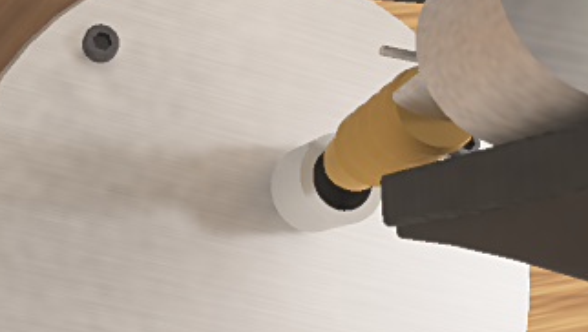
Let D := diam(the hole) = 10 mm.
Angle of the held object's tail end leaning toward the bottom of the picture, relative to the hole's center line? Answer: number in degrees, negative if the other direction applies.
-8
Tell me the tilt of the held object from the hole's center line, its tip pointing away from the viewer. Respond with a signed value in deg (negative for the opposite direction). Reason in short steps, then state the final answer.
If it were straight, the held object would be seen about 37° from end-on
It's seen about 32° from end-on
Its tail end leans 37 - 32 = 5° toward the viewer, so its tip points away from the viewer
Answer: +5
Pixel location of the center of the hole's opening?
(343, 178)
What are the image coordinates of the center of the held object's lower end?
(347, 165)
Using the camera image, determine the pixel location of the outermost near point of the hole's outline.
(315, 188)
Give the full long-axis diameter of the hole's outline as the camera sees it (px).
67
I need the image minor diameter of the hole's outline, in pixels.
59
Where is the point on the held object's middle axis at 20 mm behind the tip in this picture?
(430, 110)
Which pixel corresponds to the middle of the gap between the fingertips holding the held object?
(414, 89)
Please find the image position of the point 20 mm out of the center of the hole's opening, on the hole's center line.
(443, 143)
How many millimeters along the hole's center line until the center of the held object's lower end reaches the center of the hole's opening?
2.1 mm
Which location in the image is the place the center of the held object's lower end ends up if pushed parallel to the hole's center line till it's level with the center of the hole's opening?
(339, 168)
